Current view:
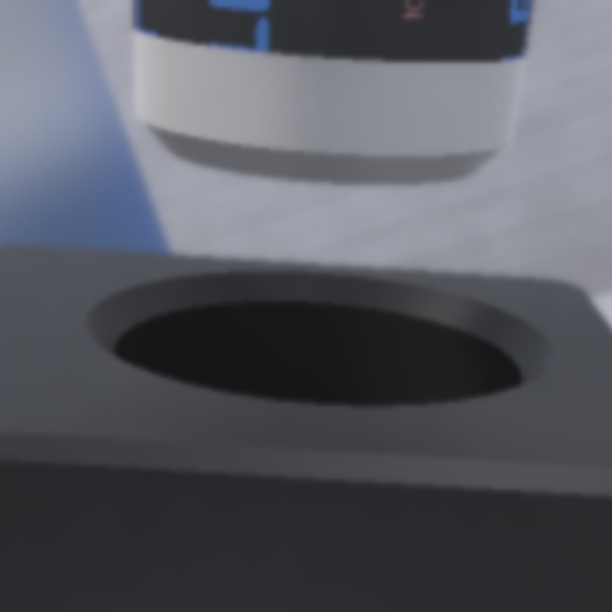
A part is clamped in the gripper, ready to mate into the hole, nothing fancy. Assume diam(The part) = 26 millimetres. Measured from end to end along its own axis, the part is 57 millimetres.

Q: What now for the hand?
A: It's lined up and straight, so guide it straight in.
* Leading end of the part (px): [322, 155]
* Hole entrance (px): [320, 328]
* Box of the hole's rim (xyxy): [113, 276, 526, 396]
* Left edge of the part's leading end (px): [166, 144]
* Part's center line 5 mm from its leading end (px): [327, 70]
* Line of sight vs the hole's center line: 75°
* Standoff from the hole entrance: 11.9 mm
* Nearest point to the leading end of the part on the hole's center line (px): [332, 152]
